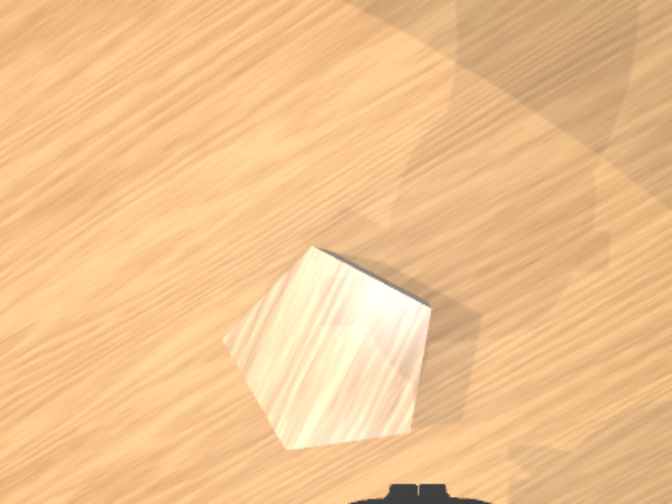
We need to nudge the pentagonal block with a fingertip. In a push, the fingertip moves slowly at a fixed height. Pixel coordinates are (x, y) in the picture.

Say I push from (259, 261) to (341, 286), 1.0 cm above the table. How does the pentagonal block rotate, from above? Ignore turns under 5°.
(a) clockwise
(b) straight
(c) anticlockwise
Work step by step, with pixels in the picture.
In the picture, it goes mostly right.
The center of mass is at (340, 349). Projected to the push's height, it's at (344, 345).
The push's line passes above the center of mass.
Pushing right, above the center of mass, turns it clockwise.
Answer: a
